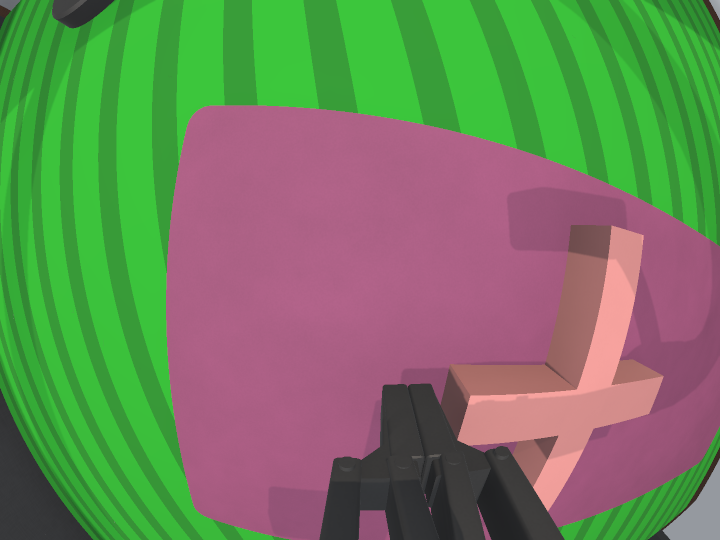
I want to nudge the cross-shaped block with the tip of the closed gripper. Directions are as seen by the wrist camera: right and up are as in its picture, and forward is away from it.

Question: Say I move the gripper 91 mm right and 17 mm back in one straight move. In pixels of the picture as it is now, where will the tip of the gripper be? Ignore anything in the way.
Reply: (604, 391)

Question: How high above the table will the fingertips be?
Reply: 30 mm

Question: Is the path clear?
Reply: No
